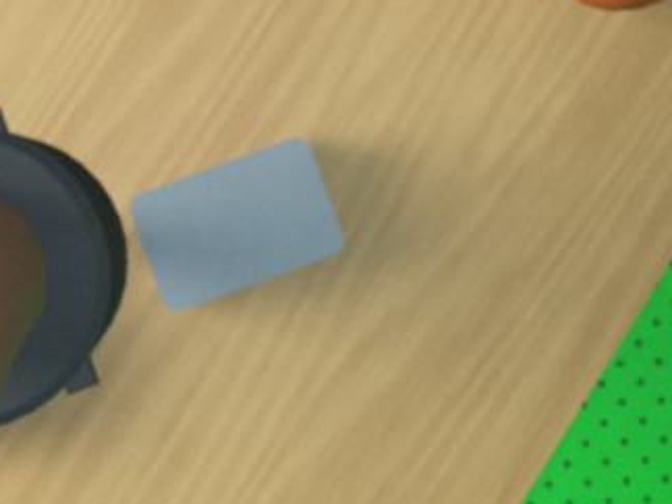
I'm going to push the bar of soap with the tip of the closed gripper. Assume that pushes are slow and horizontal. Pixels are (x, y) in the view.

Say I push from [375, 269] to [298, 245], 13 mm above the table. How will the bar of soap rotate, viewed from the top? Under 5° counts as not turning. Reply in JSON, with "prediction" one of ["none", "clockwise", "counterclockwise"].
{"prediction": "counterclockwise"}
